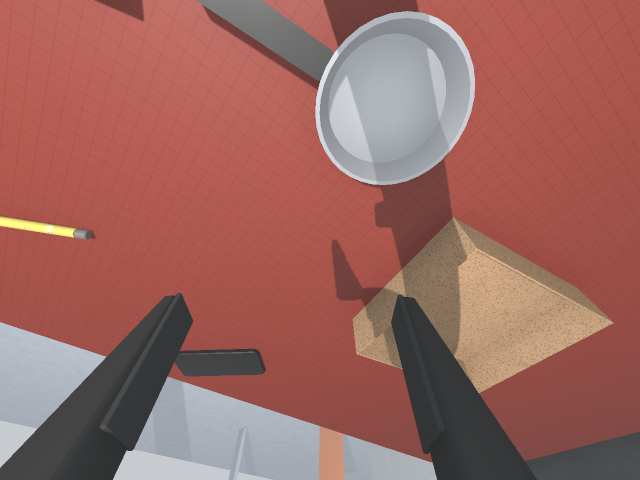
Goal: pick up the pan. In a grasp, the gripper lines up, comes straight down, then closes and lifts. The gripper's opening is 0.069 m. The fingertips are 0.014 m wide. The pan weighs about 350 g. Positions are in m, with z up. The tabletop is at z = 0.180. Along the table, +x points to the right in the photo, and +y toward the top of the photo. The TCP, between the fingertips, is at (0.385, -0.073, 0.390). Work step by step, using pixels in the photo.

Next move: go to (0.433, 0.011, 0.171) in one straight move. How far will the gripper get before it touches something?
Path of the gripper's tip: (290, 307) to (369, 24)
Height above the table: 0.210 m to -0.009 m
After 0.199 m, a finger hits the pan at (315, 38).
Answer: About 0.199 m
